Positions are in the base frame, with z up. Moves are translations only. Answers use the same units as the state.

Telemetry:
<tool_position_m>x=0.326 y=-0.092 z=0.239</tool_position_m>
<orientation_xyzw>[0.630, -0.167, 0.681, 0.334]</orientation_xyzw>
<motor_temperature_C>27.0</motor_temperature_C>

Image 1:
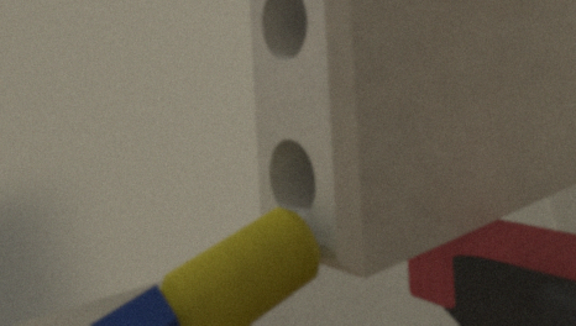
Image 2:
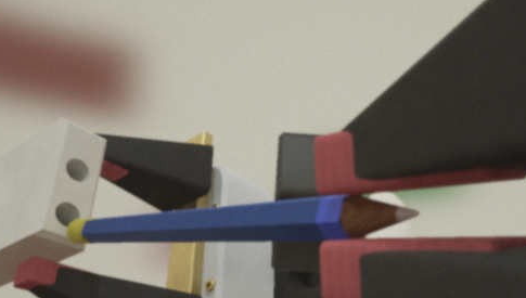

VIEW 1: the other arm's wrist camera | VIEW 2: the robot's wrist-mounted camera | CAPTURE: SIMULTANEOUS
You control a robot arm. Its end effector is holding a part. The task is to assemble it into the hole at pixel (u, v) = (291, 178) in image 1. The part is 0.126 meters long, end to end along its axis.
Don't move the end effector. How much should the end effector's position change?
x=0.000 y=0.000 z=0.000
